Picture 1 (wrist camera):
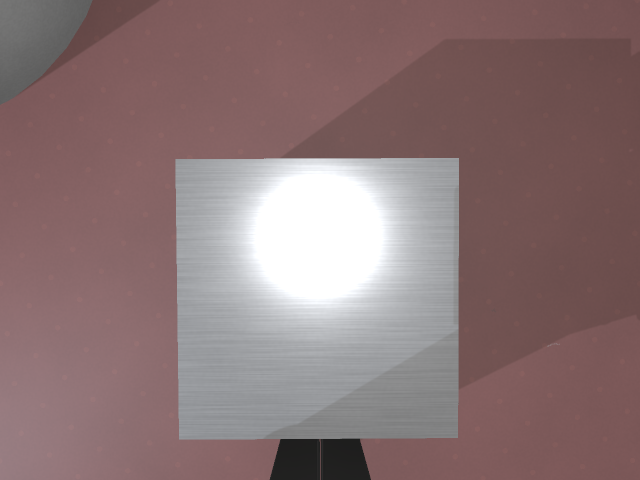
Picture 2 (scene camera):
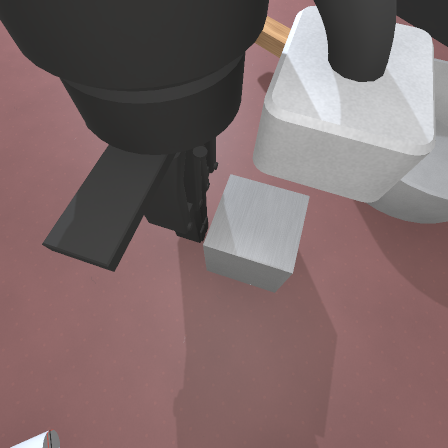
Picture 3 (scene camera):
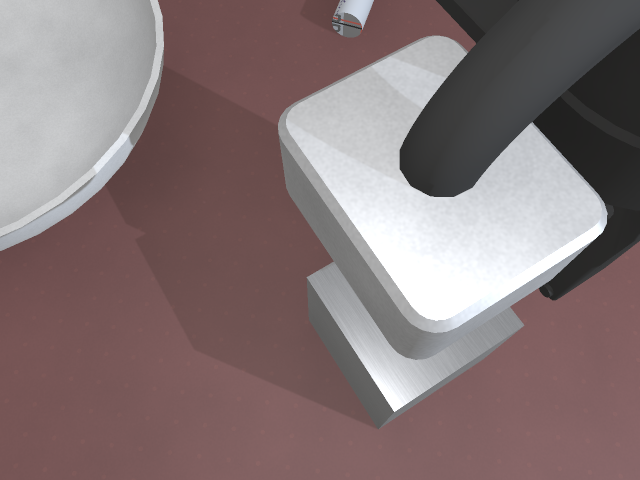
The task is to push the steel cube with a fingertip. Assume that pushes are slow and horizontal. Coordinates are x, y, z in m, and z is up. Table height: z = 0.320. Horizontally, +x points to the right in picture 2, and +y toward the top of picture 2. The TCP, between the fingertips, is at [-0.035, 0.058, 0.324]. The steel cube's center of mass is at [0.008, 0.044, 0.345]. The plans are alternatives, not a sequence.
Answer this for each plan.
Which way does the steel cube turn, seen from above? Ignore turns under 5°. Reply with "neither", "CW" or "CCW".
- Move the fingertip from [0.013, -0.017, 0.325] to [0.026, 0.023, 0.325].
CCW
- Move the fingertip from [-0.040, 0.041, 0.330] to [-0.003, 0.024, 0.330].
CCW
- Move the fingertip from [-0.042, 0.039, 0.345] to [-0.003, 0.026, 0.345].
CCW
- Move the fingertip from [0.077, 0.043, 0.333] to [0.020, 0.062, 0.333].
CCW
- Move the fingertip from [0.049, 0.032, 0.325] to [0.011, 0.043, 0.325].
neither
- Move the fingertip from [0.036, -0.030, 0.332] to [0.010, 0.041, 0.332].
CCW
